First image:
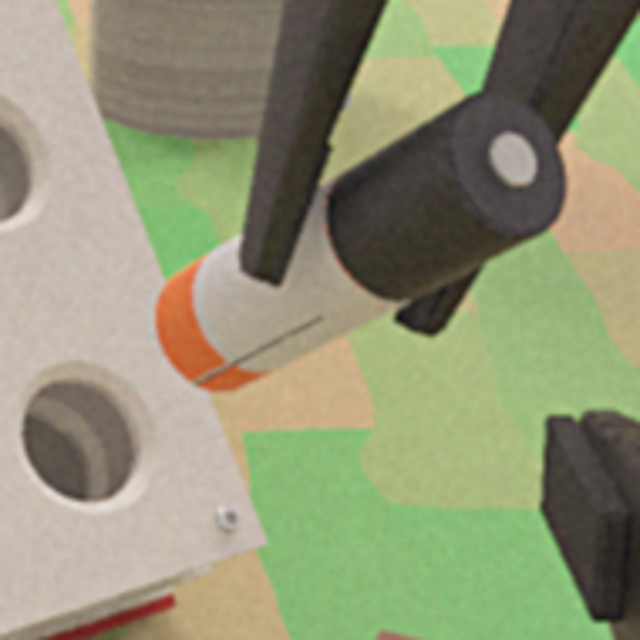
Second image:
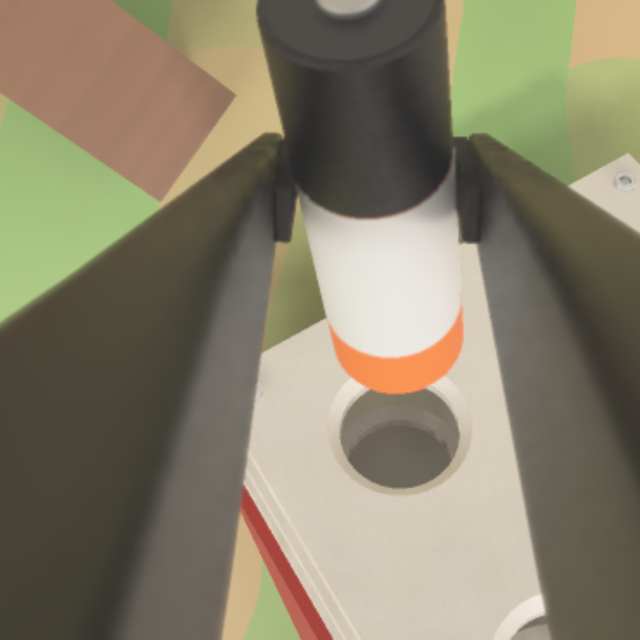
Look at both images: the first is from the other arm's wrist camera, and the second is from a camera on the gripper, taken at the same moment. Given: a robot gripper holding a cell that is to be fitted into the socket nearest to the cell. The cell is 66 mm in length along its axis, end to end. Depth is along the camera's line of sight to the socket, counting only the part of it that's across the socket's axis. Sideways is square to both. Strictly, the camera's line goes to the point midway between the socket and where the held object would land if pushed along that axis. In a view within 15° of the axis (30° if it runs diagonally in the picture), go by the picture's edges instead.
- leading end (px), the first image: (209, 330)
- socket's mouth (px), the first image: (87, 436)
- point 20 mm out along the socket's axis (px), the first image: (146, 396)
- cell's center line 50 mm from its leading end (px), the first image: (429, 207)
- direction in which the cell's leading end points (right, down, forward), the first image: [-0.51, 0.24, 0.83]
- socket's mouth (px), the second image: (399, 425)
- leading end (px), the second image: (398, 335)
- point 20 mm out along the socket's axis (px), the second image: (399, 370)
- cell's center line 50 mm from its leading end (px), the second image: (364, 100)
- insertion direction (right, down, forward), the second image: [0.04, 0.60, 0.80]
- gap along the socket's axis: 38 mm
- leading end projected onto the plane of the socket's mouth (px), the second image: (399, 447)
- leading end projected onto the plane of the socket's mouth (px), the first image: (91, 413)
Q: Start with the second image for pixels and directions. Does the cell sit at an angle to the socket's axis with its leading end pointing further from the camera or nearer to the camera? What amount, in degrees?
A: nearer, 1°
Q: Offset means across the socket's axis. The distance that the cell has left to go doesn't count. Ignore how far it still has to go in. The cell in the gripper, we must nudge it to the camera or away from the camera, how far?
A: Away from the camera, 4 mm.
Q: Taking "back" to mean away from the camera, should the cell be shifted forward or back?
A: back
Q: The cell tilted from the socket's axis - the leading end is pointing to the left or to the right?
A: right
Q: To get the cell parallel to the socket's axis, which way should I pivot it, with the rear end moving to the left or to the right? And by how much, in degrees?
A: right, 4°
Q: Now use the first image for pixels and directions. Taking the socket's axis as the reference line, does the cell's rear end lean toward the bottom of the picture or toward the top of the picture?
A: down
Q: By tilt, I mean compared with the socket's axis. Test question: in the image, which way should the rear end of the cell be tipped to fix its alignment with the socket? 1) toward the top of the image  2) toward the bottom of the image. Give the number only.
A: 1
